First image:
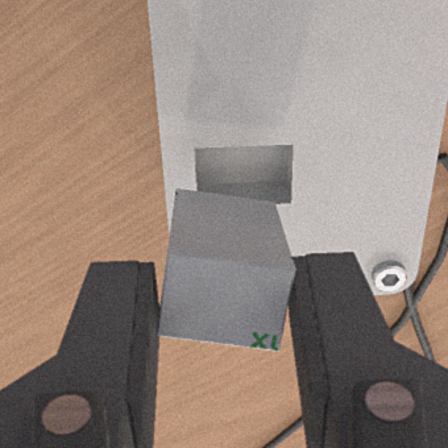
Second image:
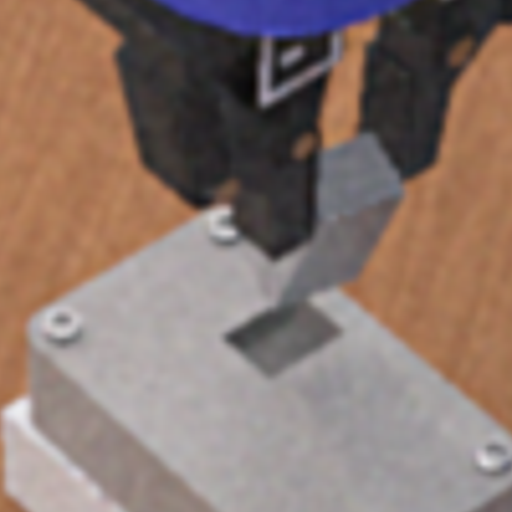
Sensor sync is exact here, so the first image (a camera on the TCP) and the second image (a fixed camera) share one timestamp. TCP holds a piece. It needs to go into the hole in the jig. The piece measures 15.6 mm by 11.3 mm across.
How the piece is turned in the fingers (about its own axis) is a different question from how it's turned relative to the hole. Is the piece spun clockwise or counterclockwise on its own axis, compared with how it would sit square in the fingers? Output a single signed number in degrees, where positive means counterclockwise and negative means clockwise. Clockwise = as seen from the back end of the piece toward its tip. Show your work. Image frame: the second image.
Across its tip, its midline runs from [282, 235] to [314, 295]
Square in the fingers, that would run from [277, 238] to [320, 293]
So it's rolled about 11° clockwise
=> -11
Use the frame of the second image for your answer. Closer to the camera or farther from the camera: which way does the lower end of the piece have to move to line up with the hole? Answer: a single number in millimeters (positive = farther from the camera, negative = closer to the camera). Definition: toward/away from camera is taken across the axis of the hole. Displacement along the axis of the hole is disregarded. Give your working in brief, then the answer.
The second image: tip at [298, 265], hole at [283, 334]
The first image: tip at [220, 228], hole at [244, 176]
Let g be the gap along the axis, d the offset away from the second image's camera, and s the offset to the right in the second image
s ≈ 1.6 mm
In the second image it looks 10.9 mm out along the axis: 0.69 g + 0.72 d = 10.9
In the first image it looks -4.5 mm across the axis (right is positive): -0.74 d - 0.68 s = -4.5
Solving: g = 11.0 mm, d = 4.6 mm
=> -4.6
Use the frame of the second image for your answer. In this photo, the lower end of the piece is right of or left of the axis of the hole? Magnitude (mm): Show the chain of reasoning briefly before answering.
Tip at [298, 265], hole at [283, 334]
Gap along the axis ≈ 11.0 mm
Pushed straight in, it lands at [295, 314]
Its miss has a component of 10.0 px right
Scale that way ≈ 6.27 px/mm
Offset = 10.0 / 6.27 = 1.6 mm
=> right, 1.6 mm
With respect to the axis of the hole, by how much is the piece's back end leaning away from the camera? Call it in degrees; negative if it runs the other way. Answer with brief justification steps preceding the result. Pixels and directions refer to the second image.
Tip at [298, 265]
20 mm back along its center line: [332, 203]
If it were straight, that would be at [305, 173]
The difference has a component of 22.8 px closer to the camera
At about 4.64 px/mm, that's 22.8 / 4.64 = 4.9 mm
Its back end leans asin(4.9 / 20) = 14° that way, so its tip points farther from the camera
=> -14
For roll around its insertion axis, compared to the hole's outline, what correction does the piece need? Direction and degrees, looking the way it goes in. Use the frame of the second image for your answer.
Counterclockwise 11°
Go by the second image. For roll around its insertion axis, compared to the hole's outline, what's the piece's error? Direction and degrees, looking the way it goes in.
Clockwise 11°
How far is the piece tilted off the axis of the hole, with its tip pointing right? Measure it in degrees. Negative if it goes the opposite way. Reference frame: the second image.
-13
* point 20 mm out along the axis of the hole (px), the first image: [250, 254]
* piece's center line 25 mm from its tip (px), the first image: [224, 293]
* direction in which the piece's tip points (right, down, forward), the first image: [-0.03, -0.30, 0.95]
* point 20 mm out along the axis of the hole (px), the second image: [289, 245]
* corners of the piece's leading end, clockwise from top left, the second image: [240, 250], [324, 220], [356, 280], [272, 311]
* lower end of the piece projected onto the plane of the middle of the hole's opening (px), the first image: [218, 188]
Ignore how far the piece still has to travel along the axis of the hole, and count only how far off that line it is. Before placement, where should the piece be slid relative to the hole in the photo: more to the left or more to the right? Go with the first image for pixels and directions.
It should be slid more to the right.
